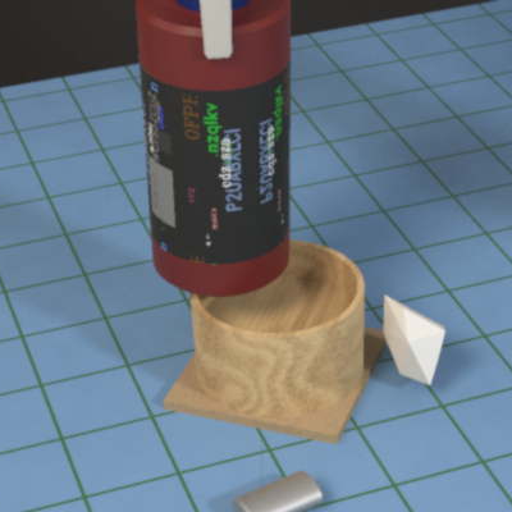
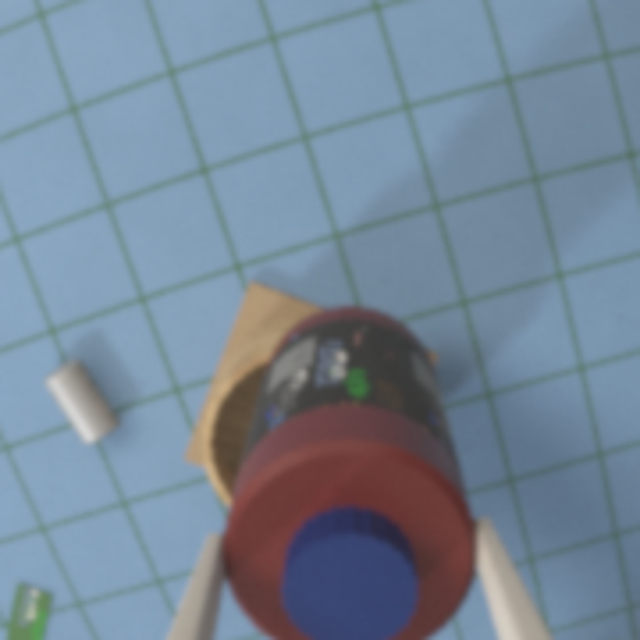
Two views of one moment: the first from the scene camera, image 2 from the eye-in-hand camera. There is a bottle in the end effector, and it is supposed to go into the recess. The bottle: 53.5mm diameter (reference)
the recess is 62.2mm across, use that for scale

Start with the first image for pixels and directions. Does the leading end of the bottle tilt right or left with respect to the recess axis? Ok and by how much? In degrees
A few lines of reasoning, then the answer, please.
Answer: Leading end at (221, 259)
50 mm back along its center line: (217, 148)
If it were straight, that would be at (214, 146)
The difference has a component of 3.4 px right
At about 2.7 px/mm, that's 3.4 / 2.7 = 1.3 mm
Its tail end leans asin(1.3 / 50) = 1° that way, so its leading end points left
=> 1 deg left
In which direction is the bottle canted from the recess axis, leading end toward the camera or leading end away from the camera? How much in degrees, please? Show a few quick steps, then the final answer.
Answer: Leading end at (221, 259)
50 mm back along its center line: (217, 148)
If it were straight, that would be at (214, 146)
The difference has a component of 1.7 px toward the camera
At about 1.31 px/mm, that's 1.7 / 1.31 = 1.3 mm
Its tail end leans asin(1.3 / 50) = 1° that way, so its leading end points away from the camera
=> 1 deg away
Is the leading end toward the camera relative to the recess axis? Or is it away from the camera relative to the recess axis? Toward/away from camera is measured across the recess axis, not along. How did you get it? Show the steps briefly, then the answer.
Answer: The first image: leading end at (221, 259), recess at (277, 286)
The second image: leading end at (350, 387), recess at (306, 446)
Let g be the gap along the axis, d the offset away from the first image's camera, and s the offset to the right in the first image
s ≈ -21.2 mm
In the first image it looks 10.9 mm out along the axis: 0.83 g + 0.56 d + 0.01 s = 10.9
In the second image it looks 12.7 mm across the axis (right is positive): 1.0 d + 0.05 s = 12.7
Solving: g = 4.1 mm, d = 13.8 mm
=> Away
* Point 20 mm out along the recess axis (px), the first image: (275, 242)
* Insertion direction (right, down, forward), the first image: [0.01, 0.79, 0.62]
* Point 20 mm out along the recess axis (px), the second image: (305, 470)
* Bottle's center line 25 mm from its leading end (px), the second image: (350, 416)
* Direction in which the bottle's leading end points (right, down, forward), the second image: [0.00, -0.43, 0.90]
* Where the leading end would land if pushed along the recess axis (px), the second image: (349, 383)
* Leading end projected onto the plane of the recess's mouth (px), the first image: (221, 268)
